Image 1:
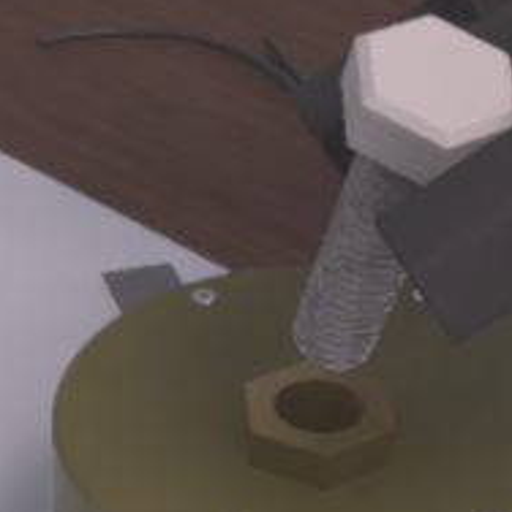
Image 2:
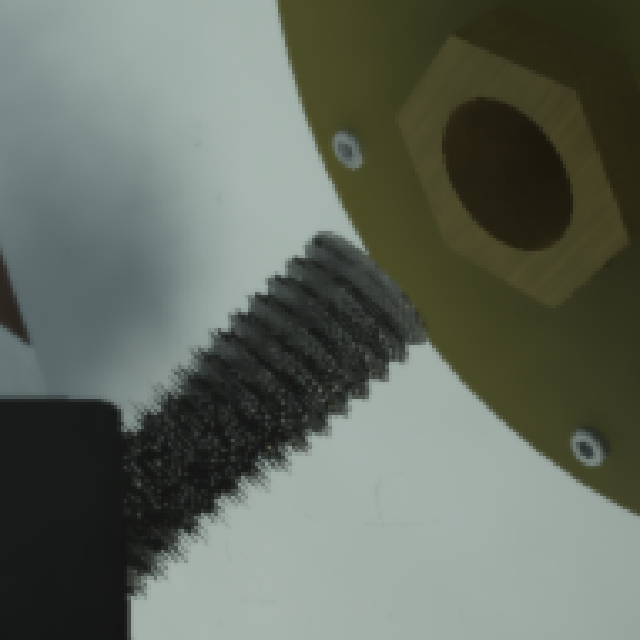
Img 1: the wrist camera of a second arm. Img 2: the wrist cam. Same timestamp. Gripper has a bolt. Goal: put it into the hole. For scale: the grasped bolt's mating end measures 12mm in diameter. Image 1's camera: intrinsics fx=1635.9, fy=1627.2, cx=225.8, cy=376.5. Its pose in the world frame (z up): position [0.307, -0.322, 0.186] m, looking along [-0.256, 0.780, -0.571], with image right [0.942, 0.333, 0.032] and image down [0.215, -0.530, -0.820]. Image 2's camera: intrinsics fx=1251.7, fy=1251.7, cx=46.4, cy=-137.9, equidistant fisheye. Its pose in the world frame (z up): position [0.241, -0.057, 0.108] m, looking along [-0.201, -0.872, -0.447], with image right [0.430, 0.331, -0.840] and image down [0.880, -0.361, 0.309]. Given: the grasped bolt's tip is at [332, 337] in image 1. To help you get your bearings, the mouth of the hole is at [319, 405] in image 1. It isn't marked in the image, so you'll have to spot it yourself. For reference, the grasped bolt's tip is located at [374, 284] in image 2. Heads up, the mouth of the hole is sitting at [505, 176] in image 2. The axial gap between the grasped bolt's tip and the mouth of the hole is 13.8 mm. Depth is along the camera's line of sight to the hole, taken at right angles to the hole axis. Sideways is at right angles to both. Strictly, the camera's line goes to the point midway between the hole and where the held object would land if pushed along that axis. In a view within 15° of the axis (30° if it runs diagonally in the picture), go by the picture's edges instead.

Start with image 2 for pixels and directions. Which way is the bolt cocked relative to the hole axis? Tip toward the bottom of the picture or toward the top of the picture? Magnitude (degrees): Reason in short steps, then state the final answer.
Tip at [374, 284]
20 mm back along its center line: [170, 471]
If it were straight, that would be at [153, 422]
The difference has a component of 53.1 px toward the bottom of the picture
At about 14.19 px/mm, that's 53.1 / 14.19 = 3.7 mm
Its tail end leans asin(3.7 / 20) = 11° that way, so its tip points toward the top of the picture
Final answer: up, 11 degrees
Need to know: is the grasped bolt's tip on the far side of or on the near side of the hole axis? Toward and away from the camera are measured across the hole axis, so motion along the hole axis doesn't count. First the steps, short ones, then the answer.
Image 2: tip at [374, 284], hole at [505, 176]
Image 1: tip at [332, 337], hole at [319, 405]
Let g be the gap along the axis, d the offset away from image 2's camera, and s the offset downward in image 2
s ≈ 1.1 mm
In image 2 it looks 12.3 mm out along the axis: 0.78 g + 0.63 d = 12.3
In image 1 it looks 9.8 mm out along the axis: 0.81 g - 0.58 d = 9.8
Solving: g = 13.8 mm, d = 2.4 mm
Final answer: far side
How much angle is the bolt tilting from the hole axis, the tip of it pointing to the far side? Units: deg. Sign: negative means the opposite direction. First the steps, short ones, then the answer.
If it were straight, the bolt would be seen about 59° from end-on
It's seen about 78° from end-on
Its tail end leans 78 - 59 = 19° to the far side, so its tip points to the near side
Final answer: -19
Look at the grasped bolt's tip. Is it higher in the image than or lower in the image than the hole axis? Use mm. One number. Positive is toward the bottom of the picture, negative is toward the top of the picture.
1.1
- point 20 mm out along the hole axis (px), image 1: [328, 290]
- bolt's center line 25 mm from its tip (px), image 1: [379, 223]
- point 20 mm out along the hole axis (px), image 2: [316, 303]
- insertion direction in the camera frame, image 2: [0.84, -0.31, 0.45]
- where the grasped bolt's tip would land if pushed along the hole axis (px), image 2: [497, 198]
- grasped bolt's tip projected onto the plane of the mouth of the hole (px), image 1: [326, 416]
